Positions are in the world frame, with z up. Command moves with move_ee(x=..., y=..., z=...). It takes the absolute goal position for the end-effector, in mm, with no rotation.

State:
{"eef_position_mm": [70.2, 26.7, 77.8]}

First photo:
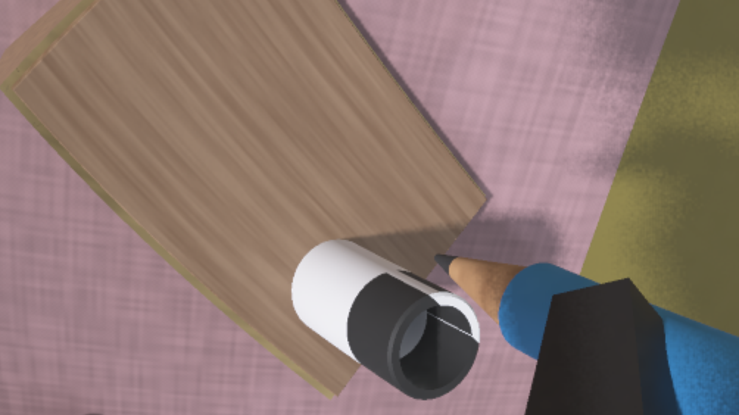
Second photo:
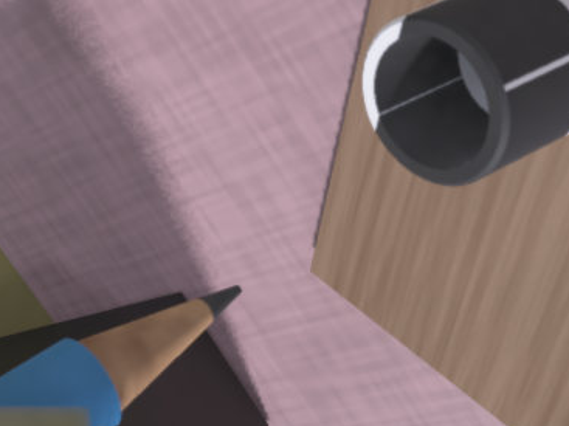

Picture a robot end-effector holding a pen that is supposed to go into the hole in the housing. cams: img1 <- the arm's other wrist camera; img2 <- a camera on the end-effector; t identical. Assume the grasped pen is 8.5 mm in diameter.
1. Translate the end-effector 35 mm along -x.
move_ee(x=35.2, y=26.7, z=77.8)
